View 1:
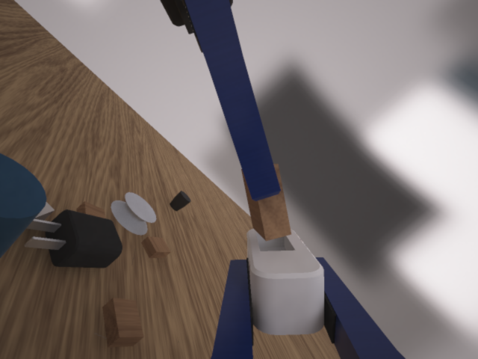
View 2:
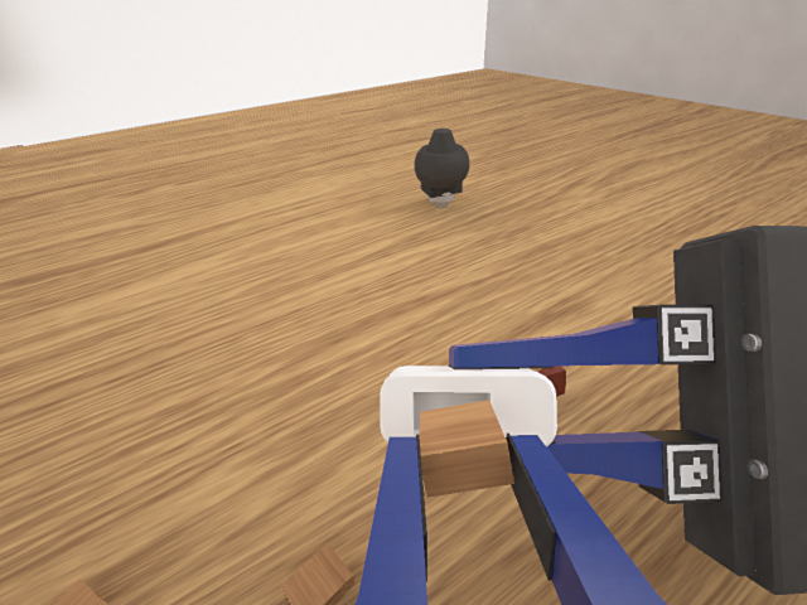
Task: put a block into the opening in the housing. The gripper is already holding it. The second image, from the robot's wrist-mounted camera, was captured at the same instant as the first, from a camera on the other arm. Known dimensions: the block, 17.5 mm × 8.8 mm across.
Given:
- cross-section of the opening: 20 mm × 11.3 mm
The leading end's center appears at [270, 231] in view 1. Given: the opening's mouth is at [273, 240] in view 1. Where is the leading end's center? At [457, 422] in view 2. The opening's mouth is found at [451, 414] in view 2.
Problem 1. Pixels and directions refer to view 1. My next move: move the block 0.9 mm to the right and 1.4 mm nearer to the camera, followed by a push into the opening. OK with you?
Not yet. That move goes the wrong way. Tilt the block's back end 10 degrees to the right, pivoting on its leading end. Twist it 11 degrees clockwise, as seen from its back end. Shift the block 0.9 mm to the right and 1.4 mm further from the camera. Then push it straight in.
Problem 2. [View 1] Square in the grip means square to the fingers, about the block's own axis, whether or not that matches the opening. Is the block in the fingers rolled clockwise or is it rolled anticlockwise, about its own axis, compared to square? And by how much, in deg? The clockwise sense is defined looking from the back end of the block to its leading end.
11 degrees anticlockwise
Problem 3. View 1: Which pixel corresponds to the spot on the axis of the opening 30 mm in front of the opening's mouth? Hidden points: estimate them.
[271, 157]
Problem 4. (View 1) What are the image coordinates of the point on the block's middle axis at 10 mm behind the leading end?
[265, 203]
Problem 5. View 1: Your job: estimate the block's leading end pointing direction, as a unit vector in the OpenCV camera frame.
[0.20, 0.98, 0.08]
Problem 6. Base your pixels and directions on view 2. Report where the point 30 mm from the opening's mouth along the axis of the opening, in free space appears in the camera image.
[460, 448]
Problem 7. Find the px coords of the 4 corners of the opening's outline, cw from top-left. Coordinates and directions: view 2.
[413, 392], [490, 392], [490, 436], [413, 435]
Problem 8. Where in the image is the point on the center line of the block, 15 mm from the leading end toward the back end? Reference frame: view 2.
[462, 450]
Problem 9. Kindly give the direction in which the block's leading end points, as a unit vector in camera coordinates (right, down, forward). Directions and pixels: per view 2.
[0.06, -0.12, 0.99]
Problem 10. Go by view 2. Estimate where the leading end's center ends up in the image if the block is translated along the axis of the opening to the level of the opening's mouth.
[456, 418]
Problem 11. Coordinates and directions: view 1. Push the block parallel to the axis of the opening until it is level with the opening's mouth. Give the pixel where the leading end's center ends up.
[270, 242]
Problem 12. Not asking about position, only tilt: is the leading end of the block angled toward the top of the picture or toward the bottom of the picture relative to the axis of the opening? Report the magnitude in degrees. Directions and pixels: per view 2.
10 degrees up
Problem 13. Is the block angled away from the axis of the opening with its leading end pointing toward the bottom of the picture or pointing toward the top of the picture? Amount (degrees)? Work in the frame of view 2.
10 degrees up
